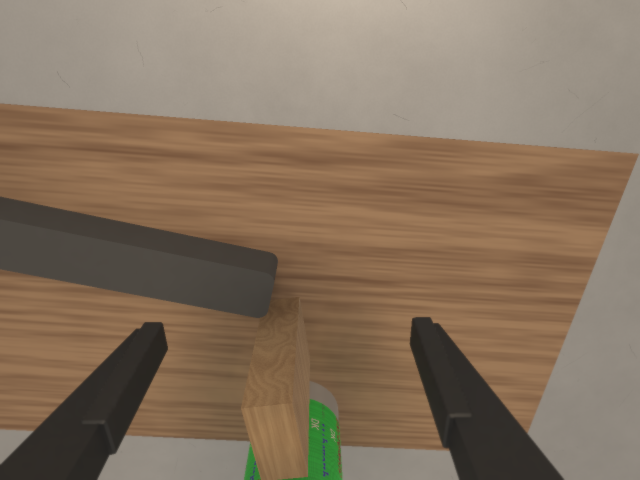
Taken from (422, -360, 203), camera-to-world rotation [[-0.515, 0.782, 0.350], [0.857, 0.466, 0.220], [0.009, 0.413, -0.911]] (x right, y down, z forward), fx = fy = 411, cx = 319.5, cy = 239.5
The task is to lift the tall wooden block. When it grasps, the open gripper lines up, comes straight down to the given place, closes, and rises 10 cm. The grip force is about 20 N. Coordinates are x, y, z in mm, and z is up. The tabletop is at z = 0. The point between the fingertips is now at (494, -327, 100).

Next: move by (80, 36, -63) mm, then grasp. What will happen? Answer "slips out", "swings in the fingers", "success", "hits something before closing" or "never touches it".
success
